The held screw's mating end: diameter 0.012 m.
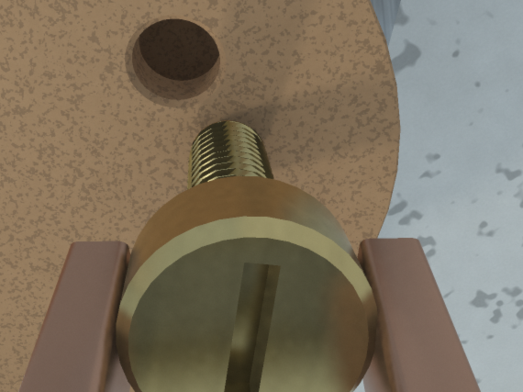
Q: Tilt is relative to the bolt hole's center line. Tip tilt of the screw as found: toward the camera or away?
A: As found, the tip is tilted 10° away from the camera.

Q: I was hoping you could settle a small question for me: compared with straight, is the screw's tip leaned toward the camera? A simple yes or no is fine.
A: No

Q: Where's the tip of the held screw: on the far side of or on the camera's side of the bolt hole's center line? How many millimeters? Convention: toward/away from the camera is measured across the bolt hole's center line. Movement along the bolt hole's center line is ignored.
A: Far side, 13.4 mm

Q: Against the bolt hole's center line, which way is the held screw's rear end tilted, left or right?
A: Right

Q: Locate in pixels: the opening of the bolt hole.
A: (175, 63)

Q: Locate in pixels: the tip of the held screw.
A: (227, 154)

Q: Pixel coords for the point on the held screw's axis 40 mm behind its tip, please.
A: (247, 333)

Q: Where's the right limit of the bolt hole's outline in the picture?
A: (219, 67)

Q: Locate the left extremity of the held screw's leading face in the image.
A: (190, 151)

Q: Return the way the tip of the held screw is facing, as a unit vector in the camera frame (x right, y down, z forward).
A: [-0.04, -0.24, 0.97]

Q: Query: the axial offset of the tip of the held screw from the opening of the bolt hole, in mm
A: 2.4 mm

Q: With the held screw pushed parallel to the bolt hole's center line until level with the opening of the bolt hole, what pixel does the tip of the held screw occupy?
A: (227, 146)

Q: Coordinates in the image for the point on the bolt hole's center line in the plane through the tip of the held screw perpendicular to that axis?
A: (173, 69)
